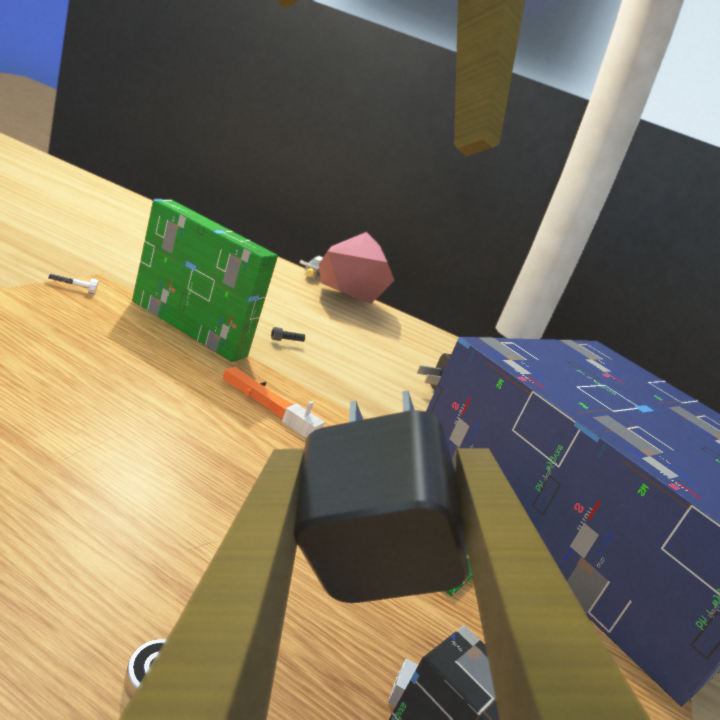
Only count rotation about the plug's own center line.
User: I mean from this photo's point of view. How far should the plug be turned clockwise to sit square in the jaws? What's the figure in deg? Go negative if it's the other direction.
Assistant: +15

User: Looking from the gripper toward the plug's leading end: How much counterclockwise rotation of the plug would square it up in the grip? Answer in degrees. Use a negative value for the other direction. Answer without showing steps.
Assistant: -15
